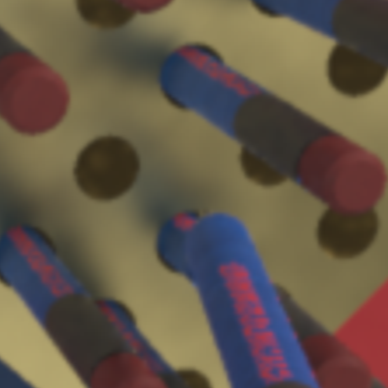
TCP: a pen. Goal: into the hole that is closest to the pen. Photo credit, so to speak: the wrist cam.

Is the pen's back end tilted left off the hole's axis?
yes
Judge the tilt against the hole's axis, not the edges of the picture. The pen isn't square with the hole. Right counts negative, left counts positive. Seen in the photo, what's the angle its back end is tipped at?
12°
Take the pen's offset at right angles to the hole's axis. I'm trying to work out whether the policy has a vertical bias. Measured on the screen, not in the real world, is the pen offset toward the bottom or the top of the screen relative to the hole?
Top
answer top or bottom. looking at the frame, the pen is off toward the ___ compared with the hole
top
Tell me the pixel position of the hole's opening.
(106, 168)
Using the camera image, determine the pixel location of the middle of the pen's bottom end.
(203, 212)
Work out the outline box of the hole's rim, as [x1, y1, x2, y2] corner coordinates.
[74, 135, 139, 200]
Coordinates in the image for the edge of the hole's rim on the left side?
(74, 169)
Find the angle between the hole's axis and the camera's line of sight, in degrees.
23
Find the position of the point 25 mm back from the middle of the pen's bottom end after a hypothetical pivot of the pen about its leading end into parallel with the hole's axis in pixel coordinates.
(275, 272)
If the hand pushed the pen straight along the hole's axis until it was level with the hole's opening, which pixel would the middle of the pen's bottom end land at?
(111, 133)
